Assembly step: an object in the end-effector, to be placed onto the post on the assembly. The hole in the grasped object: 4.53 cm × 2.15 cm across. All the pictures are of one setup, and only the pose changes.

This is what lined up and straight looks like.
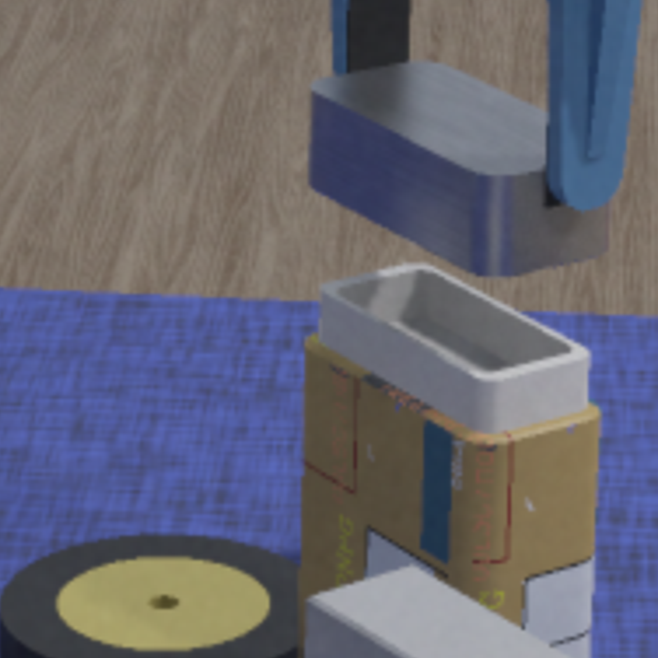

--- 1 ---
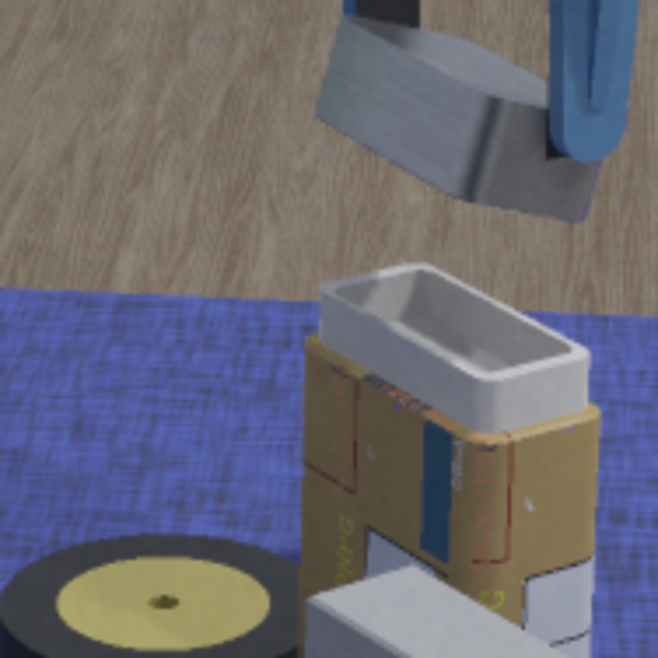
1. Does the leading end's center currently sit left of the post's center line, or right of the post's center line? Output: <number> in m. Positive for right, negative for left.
-0.002
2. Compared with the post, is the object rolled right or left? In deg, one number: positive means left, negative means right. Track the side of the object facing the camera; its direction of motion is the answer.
8
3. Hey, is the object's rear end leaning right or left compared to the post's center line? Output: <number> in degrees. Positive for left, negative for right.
-14
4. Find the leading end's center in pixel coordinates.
(446, 167)
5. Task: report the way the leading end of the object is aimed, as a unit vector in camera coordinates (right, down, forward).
[-0.29, 0.94, 0.19]
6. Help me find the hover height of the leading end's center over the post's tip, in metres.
0.023 m

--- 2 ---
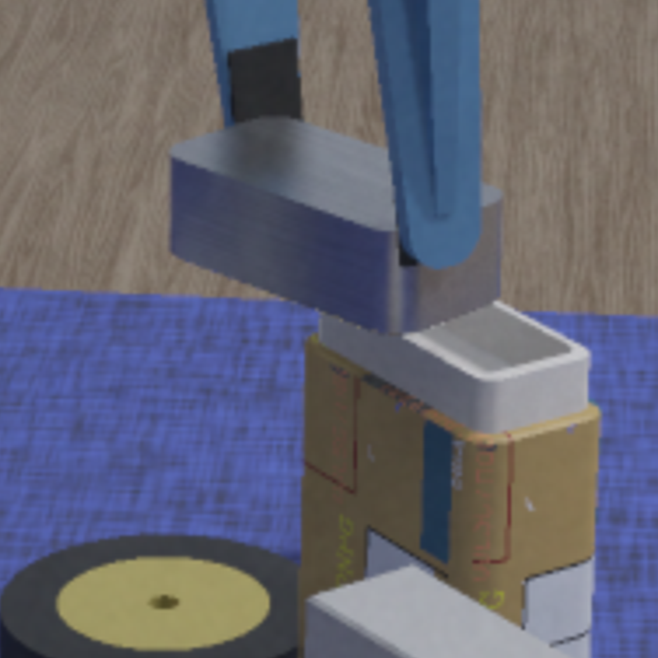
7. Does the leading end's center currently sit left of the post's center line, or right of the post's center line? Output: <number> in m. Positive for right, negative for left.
-0.017
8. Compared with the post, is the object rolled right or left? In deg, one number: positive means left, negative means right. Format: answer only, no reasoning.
-11
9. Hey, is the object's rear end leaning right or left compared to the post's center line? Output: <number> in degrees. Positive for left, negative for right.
1
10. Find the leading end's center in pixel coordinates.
(334, 273)
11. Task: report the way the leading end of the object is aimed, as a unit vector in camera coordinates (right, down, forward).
[-0.05, 0.92, 0.39]
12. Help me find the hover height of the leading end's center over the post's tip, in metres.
0.012 m

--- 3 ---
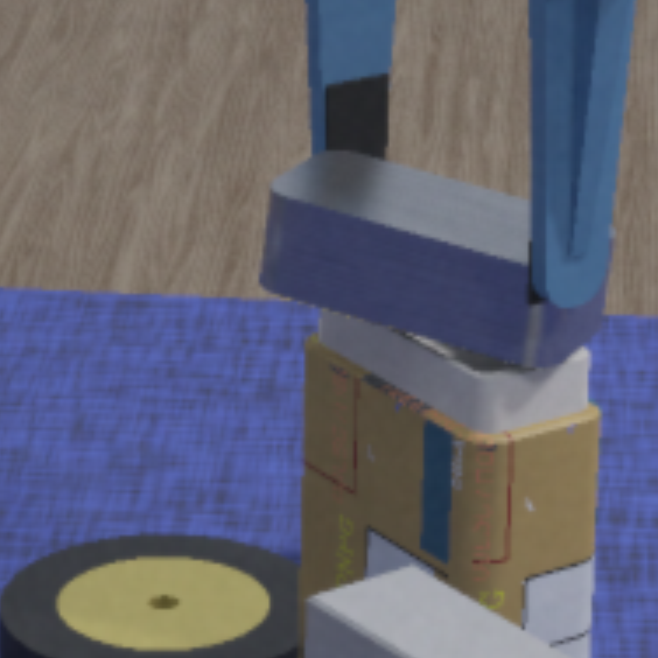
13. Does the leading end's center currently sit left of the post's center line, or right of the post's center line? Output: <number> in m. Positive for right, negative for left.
-0.003
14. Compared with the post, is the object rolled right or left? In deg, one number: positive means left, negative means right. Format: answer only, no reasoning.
-30
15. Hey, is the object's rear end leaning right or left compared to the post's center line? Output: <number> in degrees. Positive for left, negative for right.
-6
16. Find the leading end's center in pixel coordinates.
(430, 306)
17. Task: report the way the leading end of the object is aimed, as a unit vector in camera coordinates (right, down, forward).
[-0.16, 0.91, 0.38]
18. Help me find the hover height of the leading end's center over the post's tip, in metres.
0.003 m

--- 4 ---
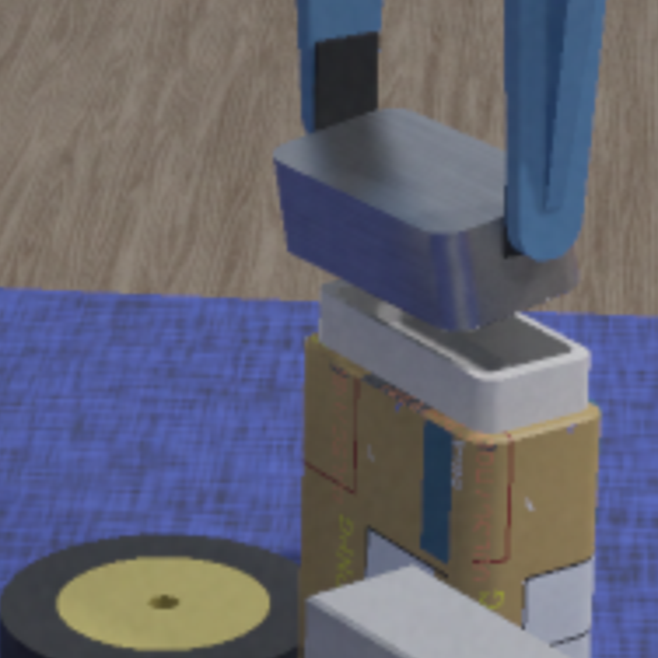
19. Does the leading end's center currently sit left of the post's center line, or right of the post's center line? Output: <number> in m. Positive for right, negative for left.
-0.004
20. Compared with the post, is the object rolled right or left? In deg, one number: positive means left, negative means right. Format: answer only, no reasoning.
1
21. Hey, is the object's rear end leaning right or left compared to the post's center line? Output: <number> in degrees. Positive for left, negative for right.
9
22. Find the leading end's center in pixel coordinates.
(430, 264)
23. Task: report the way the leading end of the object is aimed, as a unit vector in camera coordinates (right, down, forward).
[0.09, 0.89, 0.44]
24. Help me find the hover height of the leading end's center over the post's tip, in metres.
0.008 m

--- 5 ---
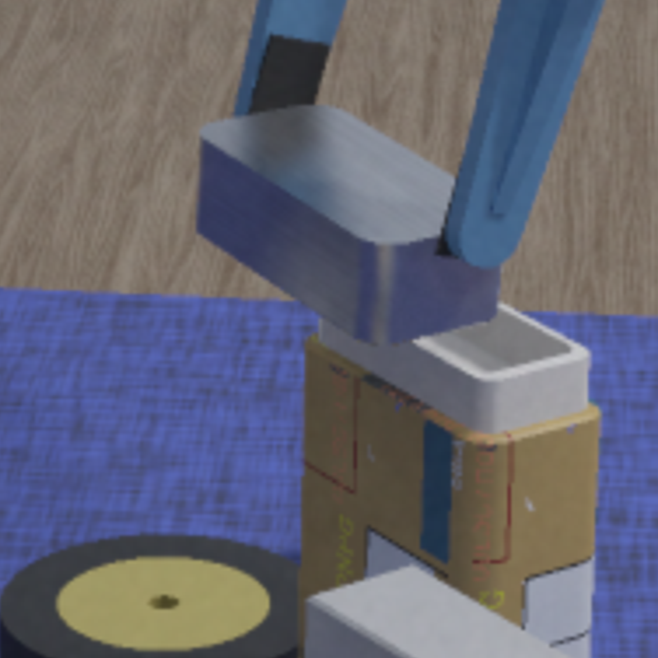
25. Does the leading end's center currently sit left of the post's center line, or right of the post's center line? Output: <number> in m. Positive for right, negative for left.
-0.016
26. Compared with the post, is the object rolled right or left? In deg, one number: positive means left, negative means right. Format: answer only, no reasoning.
0
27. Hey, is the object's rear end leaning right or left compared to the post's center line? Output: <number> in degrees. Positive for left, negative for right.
-2
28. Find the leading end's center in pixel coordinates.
(344, 270)
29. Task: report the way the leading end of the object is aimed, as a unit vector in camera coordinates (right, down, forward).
[-0.10, 0.90, 0.43]
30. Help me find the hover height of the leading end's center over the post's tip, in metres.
0.012 m

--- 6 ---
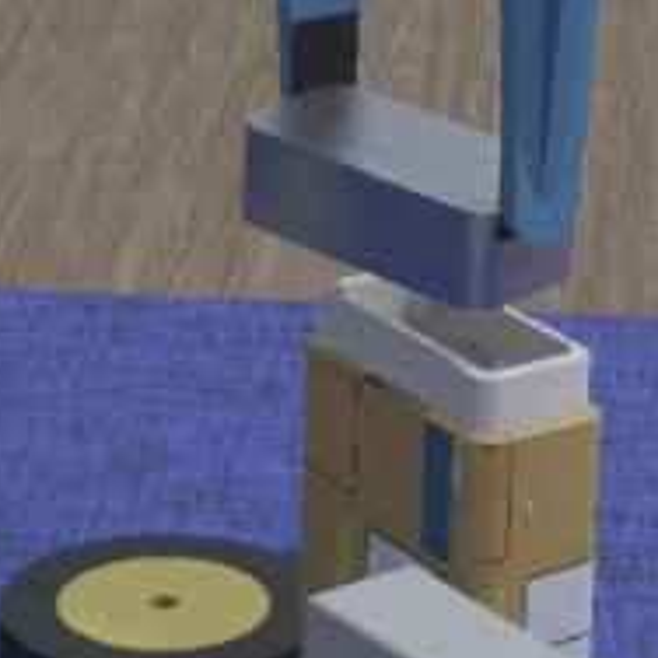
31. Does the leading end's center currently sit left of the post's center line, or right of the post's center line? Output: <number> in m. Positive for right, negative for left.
-0.007
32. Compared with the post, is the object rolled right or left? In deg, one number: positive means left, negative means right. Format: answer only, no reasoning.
-14
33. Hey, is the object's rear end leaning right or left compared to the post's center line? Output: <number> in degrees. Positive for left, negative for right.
-2
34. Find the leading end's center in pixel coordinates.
(405, 244)
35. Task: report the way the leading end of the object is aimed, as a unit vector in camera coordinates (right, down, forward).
[-0.10, 0.90, 0.43]
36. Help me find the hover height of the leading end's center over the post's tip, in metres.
0.012 m
